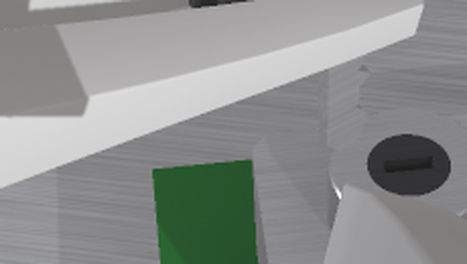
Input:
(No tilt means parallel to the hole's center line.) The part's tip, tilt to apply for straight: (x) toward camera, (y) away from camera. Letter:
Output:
x
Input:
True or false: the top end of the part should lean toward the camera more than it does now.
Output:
False
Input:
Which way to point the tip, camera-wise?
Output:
Toward the camera.
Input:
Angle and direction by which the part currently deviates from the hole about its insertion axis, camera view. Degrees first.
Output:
26° counterclockwise
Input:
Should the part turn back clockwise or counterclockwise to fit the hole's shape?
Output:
clockwise
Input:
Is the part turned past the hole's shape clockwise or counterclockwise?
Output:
counterclockwise
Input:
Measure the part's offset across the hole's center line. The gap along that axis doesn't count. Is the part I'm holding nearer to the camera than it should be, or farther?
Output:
It's nearer than it should be.
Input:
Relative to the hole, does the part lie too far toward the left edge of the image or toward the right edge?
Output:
It lies too far toward the left edge.
